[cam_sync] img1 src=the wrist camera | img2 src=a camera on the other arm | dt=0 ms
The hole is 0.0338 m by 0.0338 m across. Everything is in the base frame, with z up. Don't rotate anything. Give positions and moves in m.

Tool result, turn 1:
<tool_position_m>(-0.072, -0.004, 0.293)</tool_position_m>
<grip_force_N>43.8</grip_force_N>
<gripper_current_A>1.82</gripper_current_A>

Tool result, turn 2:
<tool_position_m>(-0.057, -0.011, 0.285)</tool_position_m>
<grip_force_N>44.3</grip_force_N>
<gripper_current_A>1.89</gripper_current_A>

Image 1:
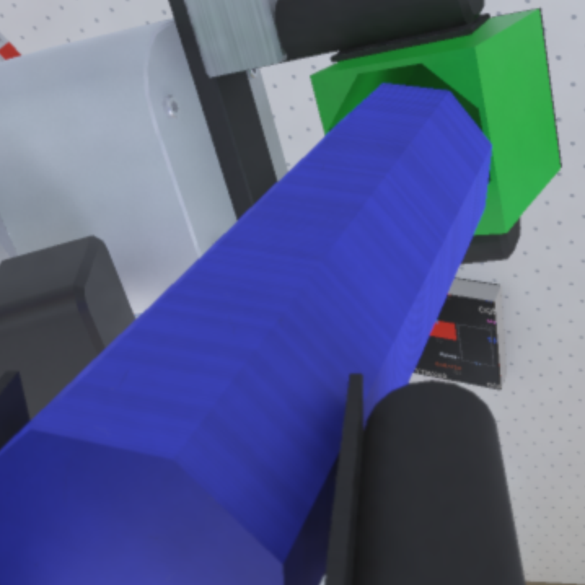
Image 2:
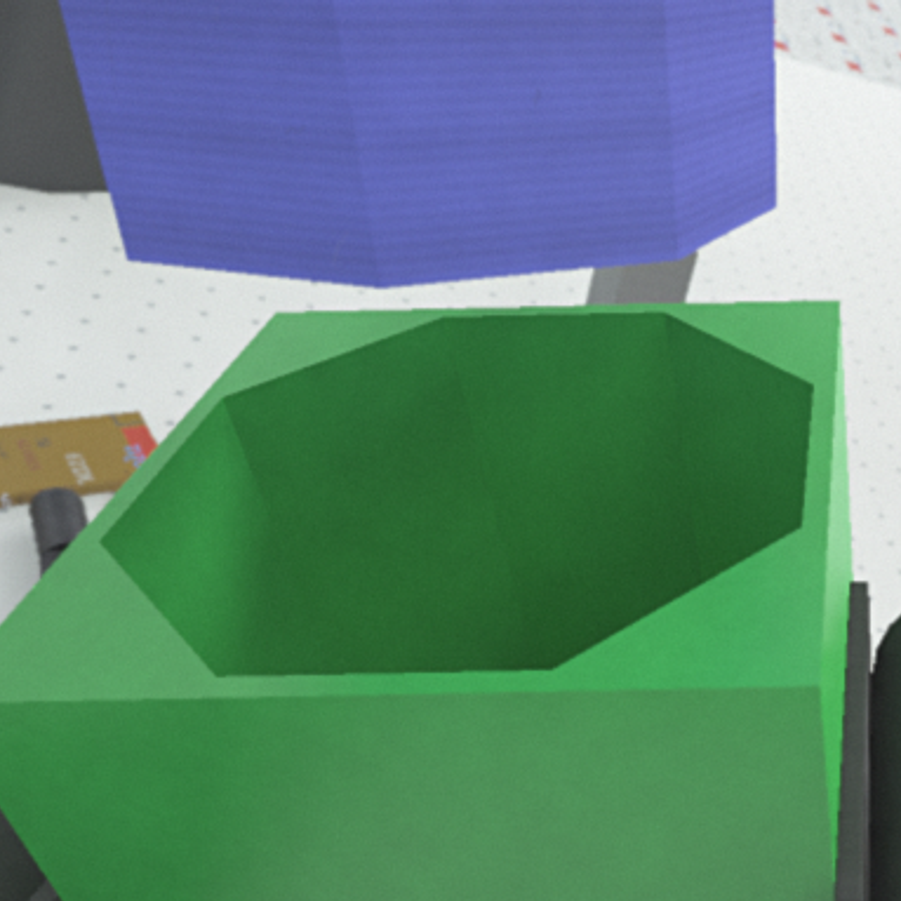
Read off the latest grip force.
44.3 N

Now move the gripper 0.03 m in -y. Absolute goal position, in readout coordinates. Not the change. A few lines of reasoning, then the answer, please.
Now at (-0.057, -0.011, 0.285)
Move by (0.000, -0.030, 0.000)
x: -0.057 + 0.000 = -0.057
y: -0.011 - 0.030 = -0.041
z: 0.285 + 0.000 = 0.285
So: (-0.057, -0.041, 0.285)

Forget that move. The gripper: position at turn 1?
(-0.072, -0.004, 0.293)

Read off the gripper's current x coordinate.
-0.057
